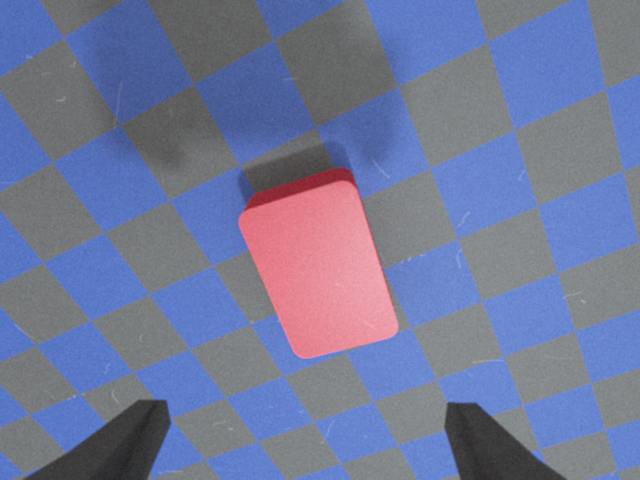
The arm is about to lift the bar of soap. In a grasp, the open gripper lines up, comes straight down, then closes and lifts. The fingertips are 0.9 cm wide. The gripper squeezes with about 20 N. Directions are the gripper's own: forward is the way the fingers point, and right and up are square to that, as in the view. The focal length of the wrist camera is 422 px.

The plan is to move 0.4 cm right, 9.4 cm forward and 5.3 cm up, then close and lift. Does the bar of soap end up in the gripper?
No.

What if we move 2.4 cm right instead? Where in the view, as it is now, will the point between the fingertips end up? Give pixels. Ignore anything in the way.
(392, 413)

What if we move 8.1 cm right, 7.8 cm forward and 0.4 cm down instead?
(496, 286)

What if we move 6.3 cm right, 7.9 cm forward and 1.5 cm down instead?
(451, 306)
